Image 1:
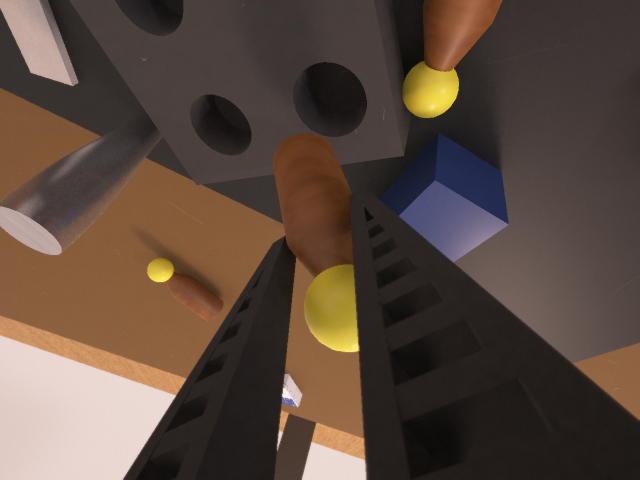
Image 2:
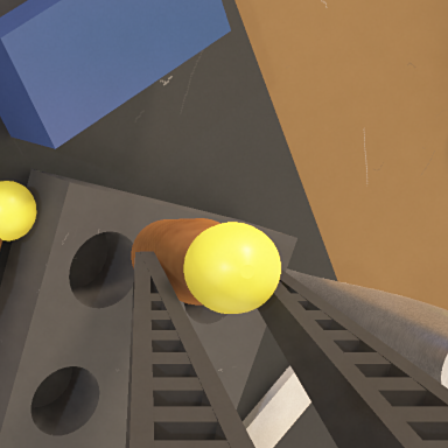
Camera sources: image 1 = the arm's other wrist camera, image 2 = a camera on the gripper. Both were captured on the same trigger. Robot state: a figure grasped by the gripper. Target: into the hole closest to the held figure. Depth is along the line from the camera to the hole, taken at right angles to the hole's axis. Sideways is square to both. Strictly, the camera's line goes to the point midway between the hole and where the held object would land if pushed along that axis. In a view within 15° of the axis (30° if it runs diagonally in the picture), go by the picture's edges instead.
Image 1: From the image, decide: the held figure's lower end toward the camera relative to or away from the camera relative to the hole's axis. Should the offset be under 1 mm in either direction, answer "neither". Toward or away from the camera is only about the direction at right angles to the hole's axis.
away
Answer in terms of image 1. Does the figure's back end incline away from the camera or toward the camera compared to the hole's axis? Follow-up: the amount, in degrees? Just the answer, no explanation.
toward, 13 degrees
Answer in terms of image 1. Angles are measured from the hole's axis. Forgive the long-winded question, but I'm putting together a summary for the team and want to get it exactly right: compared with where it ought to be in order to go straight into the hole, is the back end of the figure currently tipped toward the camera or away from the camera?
Toward
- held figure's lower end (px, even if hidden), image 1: (304, 161)
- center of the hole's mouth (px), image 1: (329, 102)
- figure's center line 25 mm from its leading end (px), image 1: (319, 215)
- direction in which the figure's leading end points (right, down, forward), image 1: [-0.19, -0.72, 0.67]
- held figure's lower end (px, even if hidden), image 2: (166, 254)
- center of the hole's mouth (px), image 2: (104, 270)
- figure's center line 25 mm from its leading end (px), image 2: (191, 260)
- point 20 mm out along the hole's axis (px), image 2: (143, 292)
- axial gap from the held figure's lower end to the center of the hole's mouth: 14.7 mm
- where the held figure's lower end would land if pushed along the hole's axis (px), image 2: (136, 241)
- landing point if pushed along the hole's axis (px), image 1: (317, 136)
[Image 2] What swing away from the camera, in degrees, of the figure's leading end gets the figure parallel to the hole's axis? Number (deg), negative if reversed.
-26
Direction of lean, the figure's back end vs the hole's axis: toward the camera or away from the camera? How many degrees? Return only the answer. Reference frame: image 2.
toward, 26 degrees
